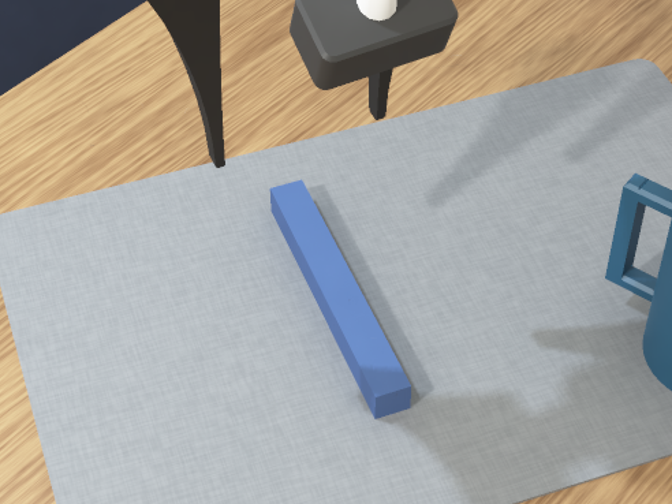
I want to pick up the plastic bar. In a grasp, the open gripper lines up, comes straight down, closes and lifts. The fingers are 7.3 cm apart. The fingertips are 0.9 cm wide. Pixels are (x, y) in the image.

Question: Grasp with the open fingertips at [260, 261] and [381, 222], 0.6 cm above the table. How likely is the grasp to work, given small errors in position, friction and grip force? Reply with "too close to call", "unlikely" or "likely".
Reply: likely
